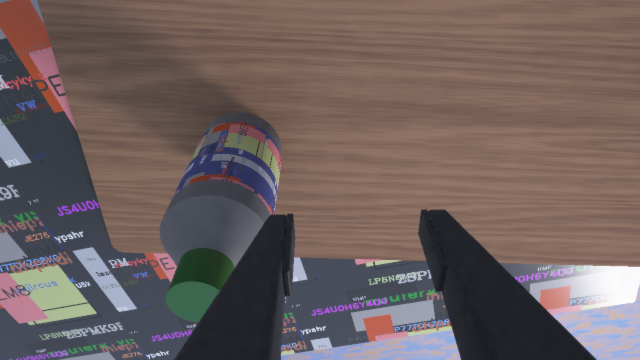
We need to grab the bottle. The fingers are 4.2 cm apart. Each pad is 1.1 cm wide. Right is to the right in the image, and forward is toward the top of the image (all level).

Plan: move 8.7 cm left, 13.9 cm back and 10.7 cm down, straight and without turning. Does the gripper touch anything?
Yes

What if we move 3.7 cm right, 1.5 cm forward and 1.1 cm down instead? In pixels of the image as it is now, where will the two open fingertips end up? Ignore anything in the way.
(404, 168) and (528, 163)

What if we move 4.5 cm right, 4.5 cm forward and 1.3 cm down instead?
(437, 82) and (575, 77)
